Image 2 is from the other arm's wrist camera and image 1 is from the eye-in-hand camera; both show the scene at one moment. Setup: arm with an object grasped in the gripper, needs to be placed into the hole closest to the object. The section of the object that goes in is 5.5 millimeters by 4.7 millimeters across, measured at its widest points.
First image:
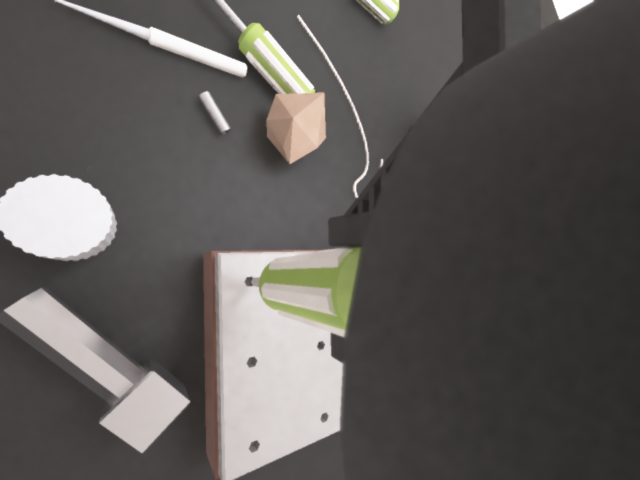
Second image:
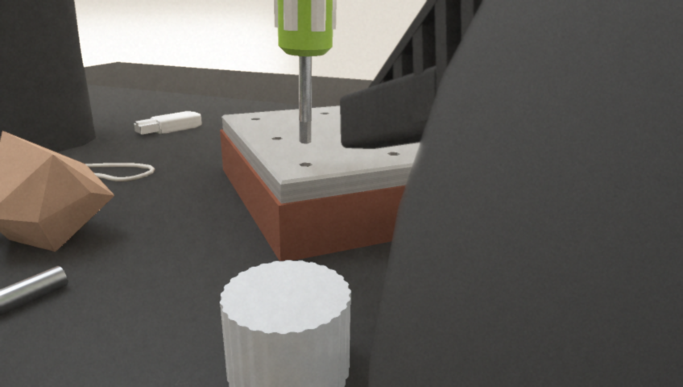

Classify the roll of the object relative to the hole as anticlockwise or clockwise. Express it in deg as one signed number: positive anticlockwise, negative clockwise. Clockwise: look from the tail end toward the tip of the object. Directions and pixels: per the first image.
1
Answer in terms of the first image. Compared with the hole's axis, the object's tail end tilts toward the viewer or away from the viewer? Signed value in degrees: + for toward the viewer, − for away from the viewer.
2
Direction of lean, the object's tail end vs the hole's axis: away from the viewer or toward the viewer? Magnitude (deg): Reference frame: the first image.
toward, 2°
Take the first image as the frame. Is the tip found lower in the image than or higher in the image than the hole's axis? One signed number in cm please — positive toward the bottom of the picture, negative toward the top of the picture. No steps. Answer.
-0.01
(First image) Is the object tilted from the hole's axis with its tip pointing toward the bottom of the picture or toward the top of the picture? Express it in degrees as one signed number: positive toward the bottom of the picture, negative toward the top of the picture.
0
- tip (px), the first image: [255, 281]
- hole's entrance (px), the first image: [249, 281]
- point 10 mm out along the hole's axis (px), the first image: [255, 281]
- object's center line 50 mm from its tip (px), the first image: [293, 284]
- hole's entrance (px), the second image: [305, 164]
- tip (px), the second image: [305, 142]
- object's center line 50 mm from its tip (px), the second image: [305, 23]
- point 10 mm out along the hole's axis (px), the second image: [305, 143]
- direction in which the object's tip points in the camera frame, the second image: [-0.03, 0.91, 0.41]
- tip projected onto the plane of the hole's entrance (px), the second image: [305, 164]
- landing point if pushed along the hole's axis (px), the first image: [249, 281]
